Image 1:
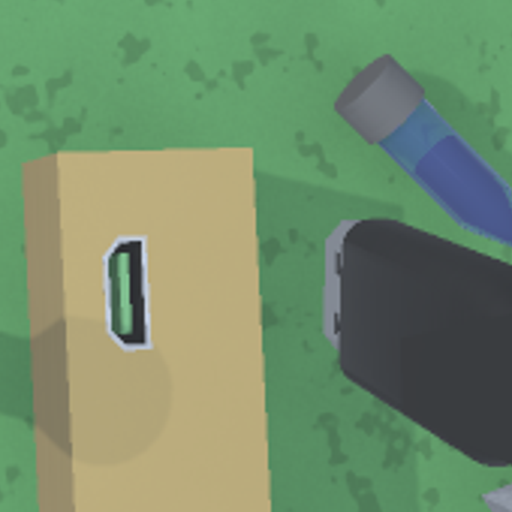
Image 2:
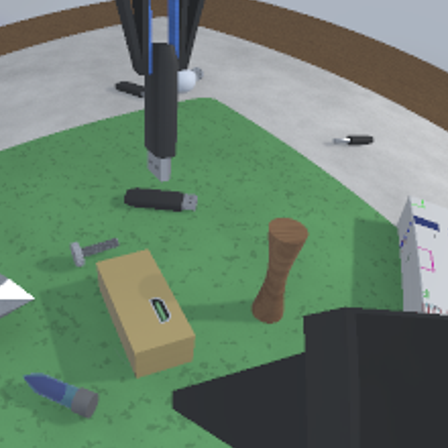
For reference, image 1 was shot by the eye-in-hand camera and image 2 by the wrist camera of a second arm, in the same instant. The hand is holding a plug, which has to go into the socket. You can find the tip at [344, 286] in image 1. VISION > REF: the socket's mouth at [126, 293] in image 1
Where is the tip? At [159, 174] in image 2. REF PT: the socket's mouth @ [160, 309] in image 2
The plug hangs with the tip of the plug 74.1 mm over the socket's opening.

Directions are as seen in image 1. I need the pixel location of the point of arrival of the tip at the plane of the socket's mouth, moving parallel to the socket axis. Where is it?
[132, 294]
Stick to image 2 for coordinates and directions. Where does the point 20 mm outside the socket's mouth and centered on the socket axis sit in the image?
[161, 279]
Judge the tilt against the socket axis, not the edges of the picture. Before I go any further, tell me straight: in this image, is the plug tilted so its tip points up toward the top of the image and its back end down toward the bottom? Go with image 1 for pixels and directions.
Yes
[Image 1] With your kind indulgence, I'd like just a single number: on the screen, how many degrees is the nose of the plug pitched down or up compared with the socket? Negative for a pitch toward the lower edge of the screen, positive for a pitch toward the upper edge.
+10°
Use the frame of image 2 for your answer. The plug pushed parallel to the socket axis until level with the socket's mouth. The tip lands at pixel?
[159, 309]
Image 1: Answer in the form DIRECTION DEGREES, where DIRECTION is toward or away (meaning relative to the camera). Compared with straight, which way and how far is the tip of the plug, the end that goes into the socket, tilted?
away 5
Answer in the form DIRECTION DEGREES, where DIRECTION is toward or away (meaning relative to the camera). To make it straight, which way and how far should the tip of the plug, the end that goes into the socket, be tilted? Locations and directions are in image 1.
toward 5
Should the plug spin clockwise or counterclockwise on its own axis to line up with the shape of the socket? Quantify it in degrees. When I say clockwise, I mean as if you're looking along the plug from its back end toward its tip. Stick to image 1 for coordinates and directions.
1° counterclockwise
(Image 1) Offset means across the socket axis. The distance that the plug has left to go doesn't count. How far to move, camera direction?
0.8 mm toward the camera.
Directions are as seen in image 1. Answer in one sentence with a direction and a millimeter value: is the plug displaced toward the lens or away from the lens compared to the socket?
It is displaced 0.8 mm away from the lens.
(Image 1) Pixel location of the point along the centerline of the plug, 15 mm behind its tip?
[394, 311]
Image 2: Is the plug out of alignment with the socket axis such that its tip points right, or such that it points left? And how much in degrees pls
1° left
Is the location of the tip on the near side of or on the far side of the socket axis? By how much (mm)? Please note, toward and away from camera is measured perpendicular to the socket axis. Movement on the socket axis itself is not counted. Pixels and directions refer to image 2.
0.1 mm to the near side
